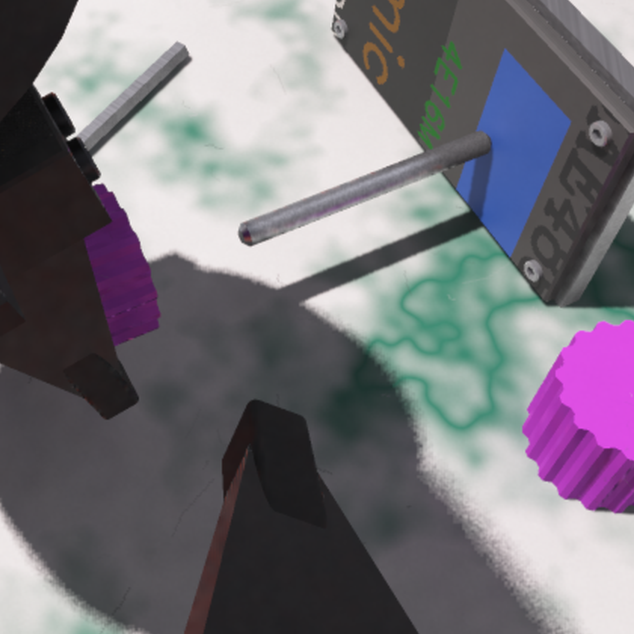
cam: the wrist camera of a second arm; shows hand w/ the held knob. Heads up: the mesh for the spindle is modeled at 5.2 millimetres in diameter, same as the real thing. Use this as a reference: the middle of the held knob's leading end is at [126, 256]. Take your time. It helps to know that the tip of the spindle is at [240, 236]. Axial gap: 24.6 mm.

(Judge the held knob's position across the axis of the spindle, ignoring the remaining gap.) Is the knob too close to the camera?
Yes.
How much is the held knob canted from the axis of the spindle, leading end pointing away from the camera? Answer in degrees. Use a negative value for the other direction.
0
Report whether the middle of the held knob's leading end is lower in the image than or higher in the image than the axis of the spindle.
Higher
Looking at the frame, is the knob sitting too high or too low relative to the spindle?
Too high
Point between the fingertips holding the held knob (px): [72, 310]
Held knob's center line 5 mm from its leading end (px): [102, 266]
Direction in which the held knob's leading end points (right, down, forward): [0.90, -0.36, 0.25]
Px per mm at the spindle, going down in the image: 5.0
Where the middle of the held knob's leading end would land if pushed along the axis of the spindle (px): [243, 211]
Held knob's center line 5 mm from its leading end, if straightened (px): [102, 266]
